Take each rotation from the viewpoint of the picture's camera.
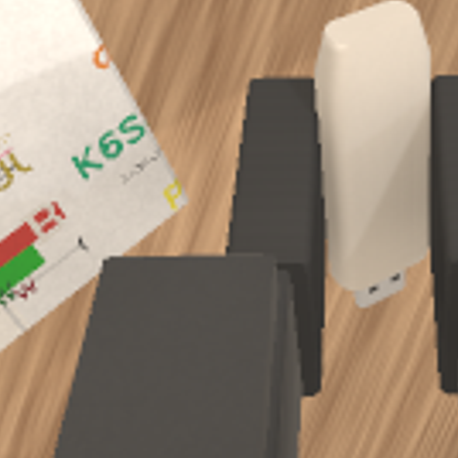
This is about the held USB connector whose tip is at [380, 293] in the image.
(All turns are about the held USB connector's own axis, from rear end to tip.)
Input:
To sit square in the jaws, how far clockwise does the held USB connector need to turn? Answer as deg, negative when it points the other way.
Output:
31.5
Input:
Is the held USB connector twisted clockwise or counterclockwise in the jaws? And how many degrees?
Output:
counterclockwise, 31.5°
